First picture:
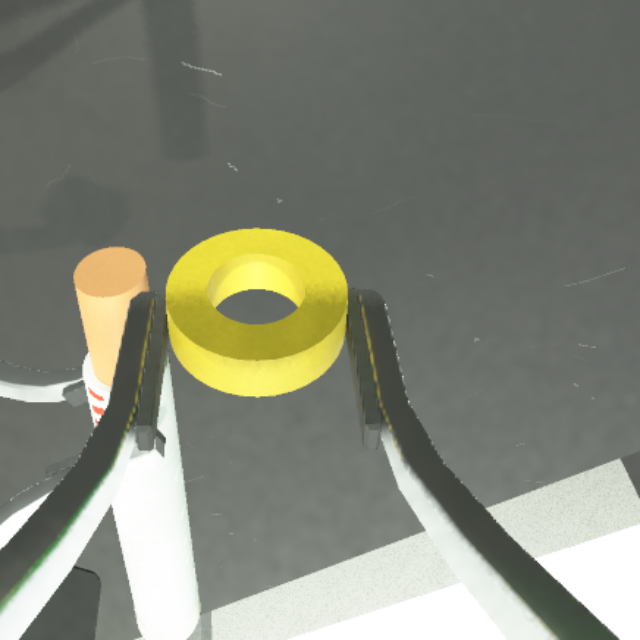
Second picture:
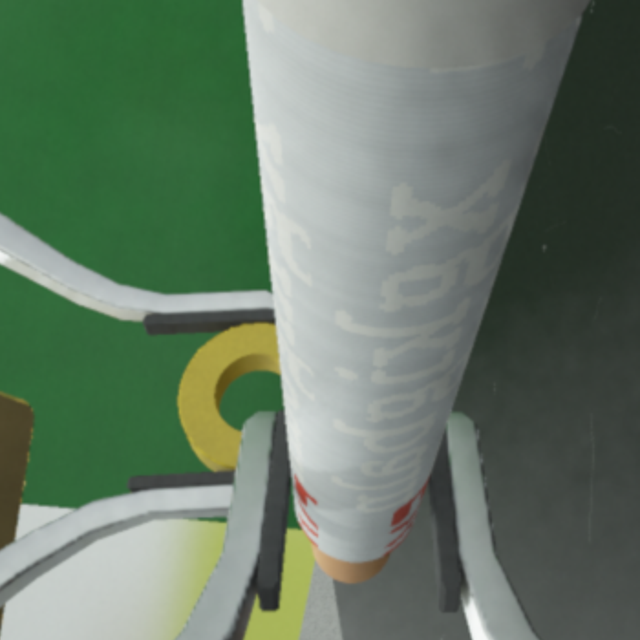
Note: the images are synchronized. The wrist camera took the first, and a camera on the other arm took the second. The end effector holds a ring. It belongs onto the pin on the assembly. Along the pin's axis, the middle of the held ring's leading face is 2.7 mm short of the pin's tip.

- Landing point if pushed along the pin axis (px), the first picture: (257, 337)
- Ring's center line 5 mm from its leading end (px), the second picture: (258, 404)

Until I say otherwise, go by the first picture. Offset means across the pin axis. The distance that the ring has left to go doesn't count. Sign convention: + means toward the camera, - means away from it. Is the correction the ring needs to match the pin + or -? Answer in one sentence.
The correction is -.
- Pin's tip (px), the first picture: (109, 271)
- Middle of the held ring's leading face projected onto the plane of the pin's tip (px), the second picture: (255, 385)
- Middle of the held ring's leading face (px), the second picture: (256, 392)
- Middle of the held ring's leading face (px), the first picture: (257, 323)
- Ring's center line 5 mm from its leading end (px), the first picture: (256, 295)

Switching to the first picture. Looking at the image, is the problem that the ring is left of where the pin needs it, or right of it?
It's right of it.

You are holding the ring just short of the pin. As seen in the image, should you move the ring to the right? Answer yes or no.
No
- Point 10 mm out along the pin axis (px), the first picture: (101, 220)
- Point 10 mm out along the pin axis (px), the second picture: (350, 556)
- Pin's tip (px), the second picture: (352, 539)
